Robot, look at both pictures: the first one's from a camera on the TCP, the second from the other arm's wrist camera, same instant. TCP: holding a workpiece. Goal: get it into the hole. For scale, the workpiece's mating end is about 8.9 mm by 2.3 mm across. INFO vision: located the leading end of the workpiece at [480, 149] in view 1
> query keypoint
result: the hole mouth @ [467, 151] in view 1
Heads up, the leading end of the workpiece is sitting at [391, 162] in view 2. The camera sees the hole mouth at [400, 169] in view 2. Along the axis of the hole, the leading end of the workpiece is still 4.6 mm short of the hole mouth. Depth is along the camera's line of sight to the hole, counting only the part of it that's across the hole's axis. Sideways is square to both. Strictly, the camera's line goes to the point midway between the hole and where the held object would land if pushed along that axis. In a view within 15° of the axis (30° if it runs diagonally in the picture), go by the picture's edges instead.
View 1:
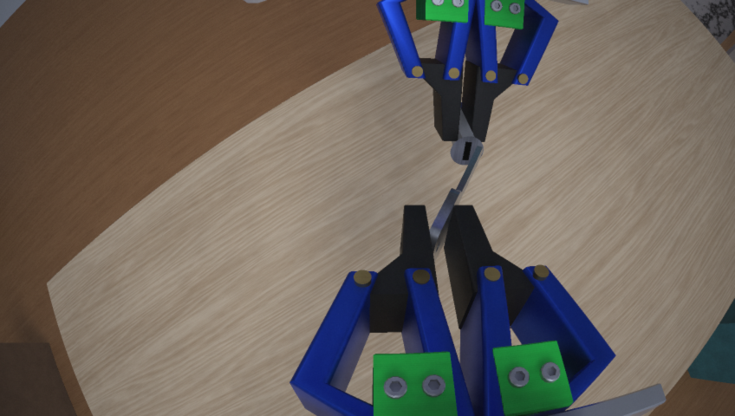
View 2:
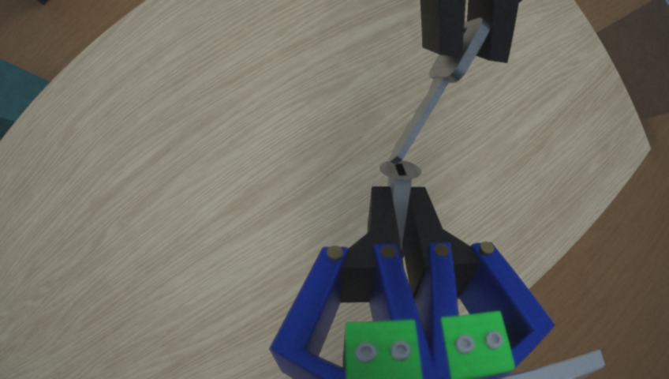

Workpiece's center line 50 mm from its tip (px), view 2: [466, 36]
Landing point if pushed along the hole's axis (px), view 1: [477, 143]
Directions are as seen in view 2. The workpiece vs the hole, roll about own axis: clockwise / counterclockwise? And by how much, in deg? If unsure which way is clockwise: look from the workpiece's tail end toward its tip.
0°
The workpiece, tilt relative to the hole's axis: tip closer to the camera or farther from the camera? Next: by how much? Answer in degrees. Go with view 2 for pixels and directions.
Closer, 19°
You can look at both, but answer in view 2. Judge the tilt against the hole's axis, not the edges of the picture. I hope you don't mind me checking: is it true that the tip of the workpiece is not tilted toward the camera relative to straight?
No
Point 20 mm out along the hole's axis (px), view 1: [478, 179]
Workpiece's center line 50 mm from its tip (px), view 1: [434, 243]
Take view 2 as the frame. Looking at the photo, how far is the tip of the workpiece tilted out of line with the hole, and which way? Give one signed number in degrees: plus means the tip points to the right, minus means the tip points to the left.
-26°
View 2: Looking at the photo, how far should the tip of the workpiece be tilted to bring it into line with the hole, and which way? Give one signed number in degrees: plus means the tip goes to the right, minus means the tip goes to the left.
26°
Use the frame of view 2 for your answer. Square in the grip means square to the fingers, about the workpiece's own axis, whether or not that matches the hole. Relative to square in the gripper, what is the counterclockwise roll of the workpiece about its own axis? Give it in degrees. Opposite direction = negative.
3
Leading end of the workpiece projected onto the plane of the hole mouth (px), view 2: [390, 174]
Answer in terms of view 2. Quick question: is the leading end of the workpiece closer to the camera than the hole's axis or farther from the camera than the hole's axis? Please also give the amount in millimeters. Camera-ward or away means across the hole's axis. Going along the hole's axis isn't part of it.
Closer, 4.8 mm
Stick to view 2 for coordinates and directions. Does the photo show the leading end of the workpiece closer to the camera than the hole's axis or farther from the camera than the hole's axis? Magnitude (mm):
Closer, 4.8 mm
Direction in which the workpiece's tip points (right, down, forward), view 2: [-0.49, 0.83, 0.26]
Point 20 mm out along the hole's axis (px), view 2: [405, 114]
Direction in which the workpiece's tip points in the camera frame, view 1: [0.49, -0.72, 0.49]
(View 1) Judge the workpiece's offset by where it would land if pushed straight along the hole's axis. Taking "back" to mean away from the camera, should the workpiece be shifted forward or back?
back
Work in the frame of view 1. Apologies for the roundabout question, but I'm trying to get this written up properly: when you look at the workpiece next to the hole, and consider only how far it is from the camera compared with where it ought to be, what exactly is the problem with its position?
It's too close to the camera
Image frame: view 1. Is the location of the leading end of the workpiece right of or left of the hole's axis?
Right
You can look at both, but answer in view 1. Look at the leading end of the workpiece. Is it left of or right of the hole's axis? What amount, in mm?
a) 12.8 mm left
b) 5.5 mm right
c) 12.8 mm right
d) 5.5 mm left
b
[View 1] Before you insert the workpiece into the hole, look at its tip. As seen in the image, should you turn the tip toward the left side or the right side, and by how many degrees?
The left side, 32 degrees
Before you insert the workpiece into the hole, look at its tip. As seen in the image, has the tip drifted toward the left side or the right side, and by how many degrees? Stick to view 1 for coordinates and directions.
The right side, 32 degrees
